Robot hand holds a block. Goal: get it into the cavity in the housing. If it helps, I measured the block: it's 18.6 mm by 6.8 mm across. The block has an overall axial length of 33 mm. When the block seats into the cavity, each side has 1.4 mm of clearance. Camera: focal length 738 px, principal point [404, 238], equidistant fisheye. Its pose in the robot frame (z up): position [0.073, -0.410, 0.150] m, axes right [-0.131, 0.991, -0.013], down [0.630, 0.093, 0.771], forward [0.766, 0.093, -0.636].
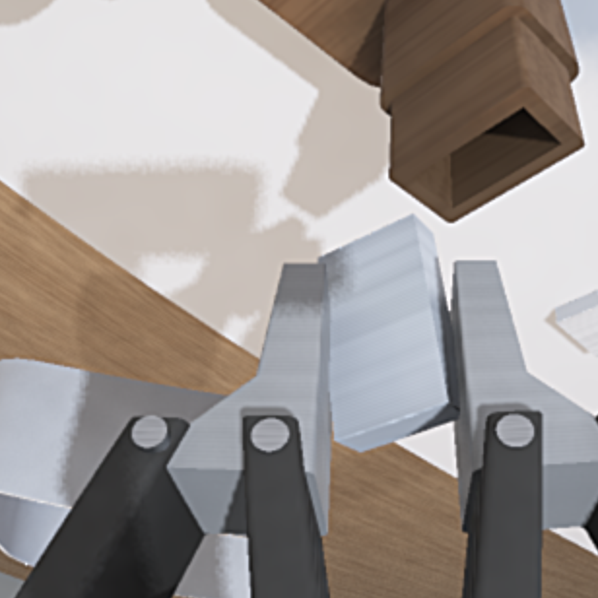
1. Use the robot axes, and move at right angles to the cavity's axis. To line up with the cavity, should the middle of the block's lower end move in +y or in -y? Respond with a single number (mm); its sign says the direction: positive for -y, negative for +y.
-14.5
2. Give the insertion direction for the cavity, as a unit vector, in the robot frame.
[0.00, 0.00, -1.00]
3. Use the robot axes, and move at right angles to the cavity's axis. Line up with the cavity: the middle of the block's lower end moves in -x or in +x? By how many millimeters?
-x, 20.3 mm
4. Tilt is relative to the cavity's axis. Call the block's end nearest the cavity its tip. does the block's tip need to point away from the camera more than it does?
yes
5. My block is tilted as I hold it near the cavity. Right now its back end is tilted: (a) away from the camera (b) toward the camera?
a
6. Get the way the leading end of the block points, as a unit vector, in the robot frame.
[-0.03, -0.15, -0.99]
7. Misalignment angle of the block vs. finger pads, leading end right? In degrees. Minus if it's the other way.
-6
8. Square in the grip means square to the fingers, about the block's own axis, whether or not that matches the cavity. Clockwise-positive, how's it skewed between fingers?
-30°
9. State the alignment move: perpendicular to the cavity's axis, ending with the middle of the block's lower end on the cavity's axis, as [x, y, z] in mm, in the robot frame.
[-20.3, 14.5, 0.0]
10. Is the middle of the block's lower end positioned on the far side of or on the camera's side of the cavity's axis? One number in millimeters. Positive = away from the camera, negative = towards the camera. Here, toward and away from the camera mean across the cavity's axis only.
+17.7
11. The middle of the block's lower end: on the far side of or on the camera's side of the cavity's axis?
far side
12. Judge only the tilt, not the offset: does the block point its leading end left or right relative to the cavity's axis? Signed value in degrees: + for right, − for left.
-8
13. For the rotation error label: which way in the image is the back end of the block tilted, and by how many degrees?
Right, 8°
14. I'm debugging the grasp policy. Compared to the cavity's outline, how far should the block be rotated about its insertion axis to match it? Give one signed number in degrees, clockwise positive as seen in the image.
-13°
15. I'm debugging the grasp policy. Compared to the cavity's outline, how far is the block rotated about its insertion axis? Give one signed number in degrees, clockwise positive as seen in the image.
13°
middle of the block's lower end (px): [374, 244]
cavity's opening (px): [485, 161]
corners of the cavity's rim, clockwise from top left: [411, 178], [523, 106], [562, 144], [452, 208]
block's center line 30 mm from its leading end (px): [398, 410]
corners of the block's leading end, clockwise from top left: [317, 256], [413, 211], [433, 232], [339, 274]
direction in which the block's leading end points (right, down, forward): [-0.14, -0.79, 0.59]
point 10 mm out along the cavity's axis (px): [489, 211]
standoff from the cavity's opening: 1.5 mm
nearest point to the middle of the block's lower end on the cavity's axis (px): [486, 168]
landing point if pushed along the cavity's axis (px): [375, 237]
